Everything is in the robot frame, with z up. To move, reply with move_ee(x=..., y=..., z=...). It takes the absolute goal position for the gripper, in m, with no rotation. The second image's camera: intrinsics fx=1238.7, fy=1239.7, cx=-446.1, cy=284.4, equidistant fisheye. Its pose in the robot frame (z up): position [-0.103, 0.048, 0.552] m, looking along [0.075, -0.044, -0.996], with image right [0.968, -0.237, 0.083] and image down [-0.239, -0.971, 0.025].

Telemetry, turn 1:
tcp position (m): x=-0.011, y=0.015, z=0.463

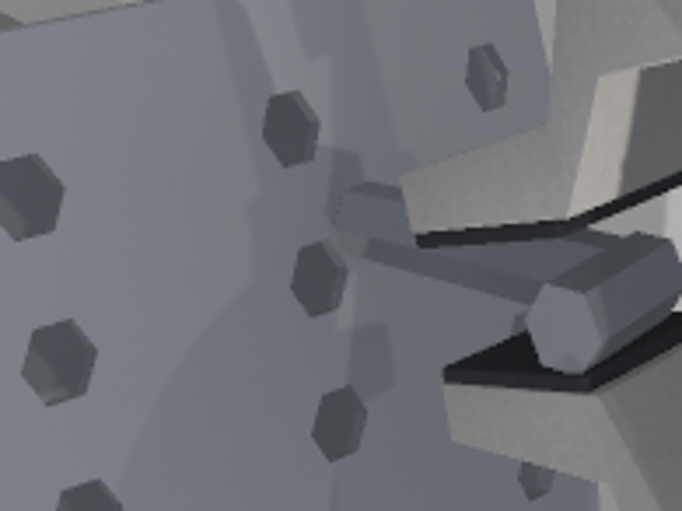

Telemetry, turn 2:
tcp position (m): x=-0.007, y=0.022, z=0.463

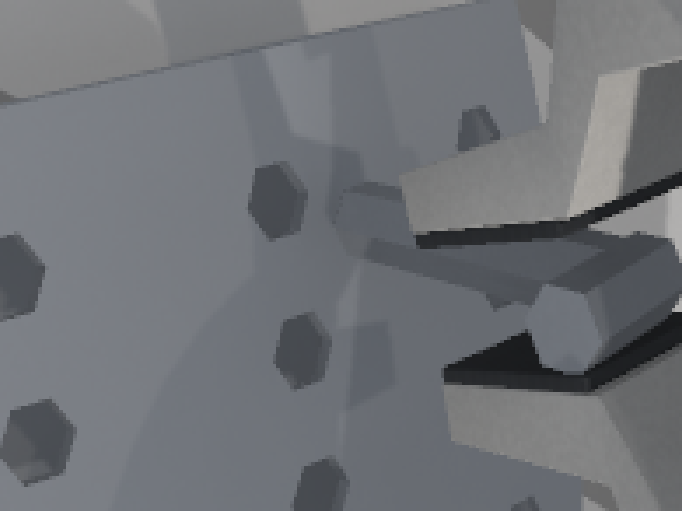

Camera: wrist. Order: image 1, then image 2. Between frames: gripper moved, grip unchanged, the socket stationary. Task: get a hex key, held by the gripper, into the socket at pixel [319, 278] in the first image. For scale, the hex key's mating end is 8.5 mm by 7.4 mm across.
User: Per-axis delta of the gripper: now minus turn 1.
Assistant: x=0.004, y=0.007, z=0.000
